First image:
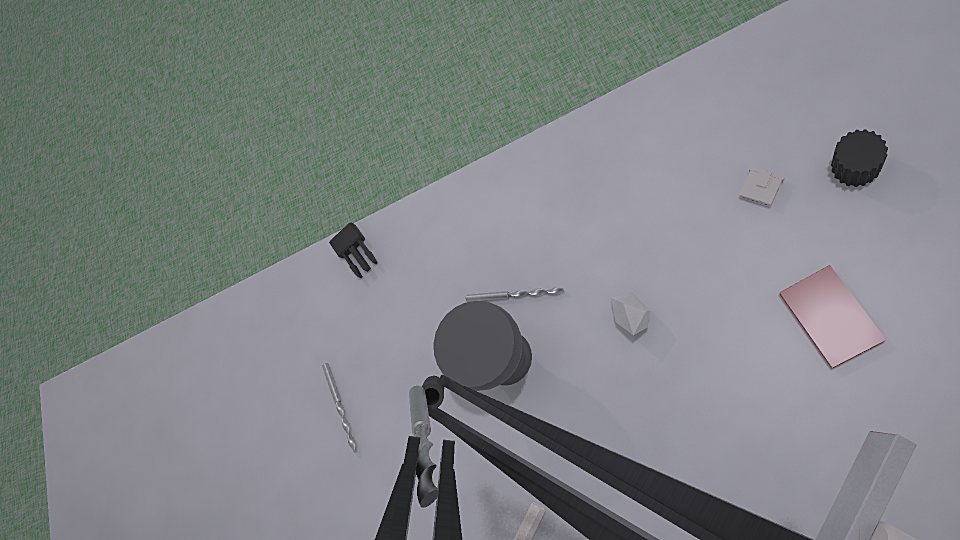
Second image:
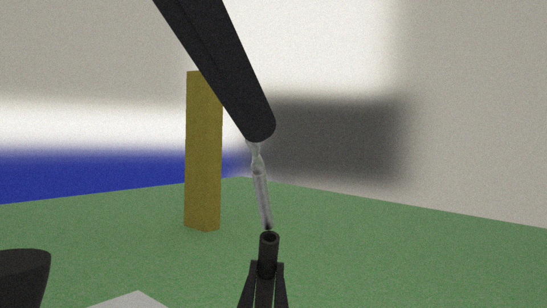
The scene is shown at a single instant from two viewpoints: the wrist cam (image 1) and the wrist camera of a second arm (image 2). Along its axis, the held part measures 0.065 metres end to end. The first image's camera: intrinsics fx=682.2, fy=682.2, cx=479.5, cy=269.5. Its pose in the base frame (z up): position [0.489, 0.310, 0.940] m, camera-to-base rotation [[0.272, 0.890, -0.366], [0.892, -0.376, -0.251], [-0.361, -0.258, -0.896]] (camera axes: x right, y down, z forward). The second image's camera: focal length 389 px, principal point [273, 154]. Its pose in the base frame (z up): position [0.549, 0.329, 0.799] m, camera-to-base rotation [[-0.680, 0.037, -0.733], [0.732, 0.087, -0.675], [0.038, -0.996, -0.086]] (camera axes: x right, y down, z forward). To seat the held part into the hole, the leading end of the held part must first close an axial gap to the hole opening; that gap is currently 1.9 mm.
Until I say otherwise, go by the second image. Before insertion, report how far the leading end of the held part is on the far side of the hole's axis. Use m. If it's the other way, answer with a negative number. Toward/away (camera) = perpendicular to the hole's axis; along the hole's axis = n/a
+0.0041
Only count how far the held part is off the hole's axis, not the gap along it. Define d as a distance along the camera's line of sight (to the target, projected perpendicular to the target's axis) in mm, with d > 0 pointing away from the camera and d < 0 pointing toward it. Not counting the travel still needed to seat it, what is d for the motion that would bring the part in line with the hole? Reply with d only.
-4.1
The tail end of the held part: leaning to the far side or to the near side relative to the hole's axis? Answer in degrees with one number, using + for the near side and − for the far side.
+11
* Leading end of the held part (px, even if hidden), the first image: [417, 392]
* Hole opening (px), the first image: [431, 396]
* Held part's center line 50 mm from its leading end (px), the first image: [425, 467]
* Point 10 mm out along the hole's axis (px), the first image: [430, 399]
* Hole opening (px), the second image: [269, 237]
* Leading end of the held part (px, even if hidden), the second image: [268, 225]
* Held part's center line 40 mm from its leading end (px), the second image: [253, 145]
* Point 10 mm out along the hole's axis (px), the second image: [271, 216]
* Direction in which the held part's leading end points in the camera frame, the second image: [0.10, 0.74, 0.66]
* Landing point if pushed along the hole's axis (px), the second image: [267, 229]
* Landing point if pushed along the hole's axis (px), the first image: [417, 392]
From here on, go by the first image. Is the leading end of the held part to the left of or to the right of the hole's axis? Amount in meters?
Left, 0.0040 m
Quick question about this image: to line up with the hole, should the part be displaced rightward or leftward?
It should be displaced rightward.
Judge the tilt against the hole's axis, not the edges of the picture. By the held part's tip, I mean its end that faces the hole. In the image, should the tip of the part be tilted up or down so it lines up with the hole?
down
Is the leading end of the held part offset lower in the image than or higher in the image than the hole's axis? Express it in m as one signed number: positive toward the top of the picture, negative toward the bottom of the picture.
+0.0012
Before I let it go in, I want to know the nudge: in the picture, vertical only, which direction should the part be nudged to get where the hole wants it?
Down
